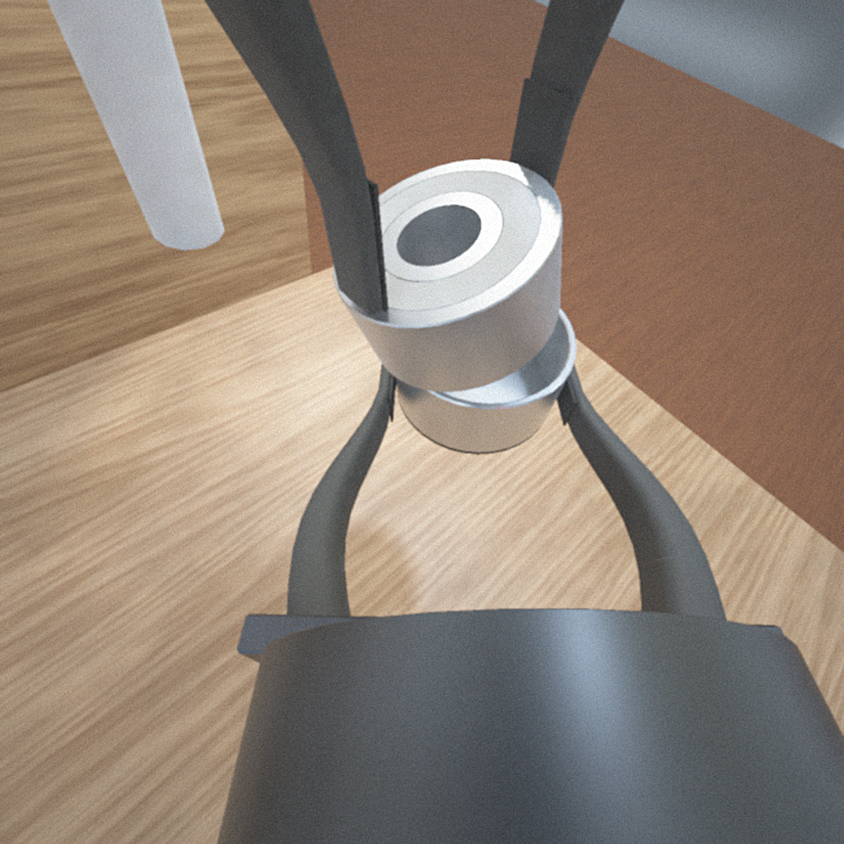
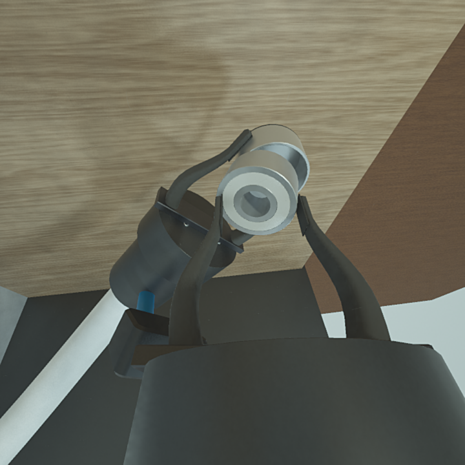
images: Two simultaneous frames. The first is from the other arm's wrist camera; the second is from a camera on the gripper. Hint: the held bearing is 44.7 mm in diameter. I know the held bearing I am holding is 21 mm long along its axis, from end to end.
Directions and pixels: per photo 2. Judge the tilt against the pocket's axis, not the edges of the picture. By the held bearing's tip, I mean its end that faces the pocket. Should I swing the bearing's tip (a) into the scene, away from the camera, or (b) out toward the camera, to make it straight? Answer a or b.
b
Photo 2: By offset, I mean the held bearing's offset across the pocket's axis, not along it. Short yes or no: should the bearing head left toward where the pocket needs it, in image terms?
No
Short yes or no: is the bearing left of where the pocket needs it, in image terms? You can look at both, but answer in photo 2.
Yes
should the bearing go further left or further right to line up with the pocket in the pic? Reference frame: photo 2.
further right
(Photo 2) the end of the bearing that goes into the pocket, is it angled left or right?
right
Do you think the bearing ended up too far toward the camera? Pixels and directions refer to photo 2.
Yes
